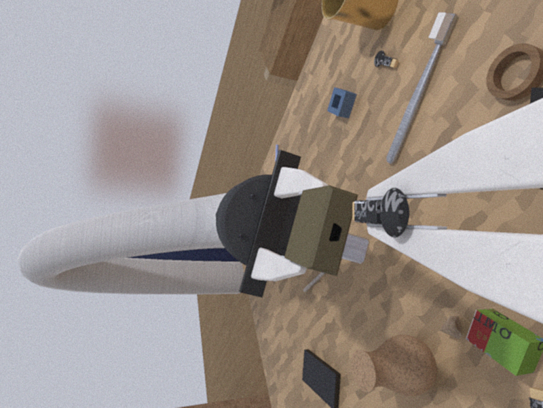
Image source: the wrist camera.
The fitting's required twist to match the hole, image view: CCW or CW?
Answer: CW
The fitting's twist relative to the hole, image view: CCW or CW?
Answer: CCW
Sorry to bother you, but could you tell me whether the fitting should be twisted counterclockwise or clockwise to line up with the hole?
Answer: Clockwise
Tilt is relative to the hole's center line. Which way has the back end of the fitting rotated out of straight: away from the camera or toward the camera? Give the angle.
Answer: Toward the camera, 3°
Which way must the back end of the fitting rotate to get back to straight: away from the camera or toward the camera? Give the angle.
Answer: Away from the camera, 3°
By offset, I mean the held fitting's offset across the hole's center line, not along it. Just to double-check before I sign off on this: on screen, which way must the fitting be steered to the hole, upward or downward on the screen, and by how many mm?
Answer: Downward, 11.0 mm
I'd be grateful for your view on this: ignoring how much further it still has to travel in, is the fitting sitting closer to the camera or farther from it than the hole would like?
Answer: farther
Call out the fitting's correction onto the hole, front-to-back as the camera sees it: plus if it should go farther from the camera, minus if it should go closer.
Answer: -4.3 mm
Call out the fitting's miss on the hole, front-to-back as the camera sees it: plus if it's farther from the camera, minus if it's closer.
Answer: +4.3 mm
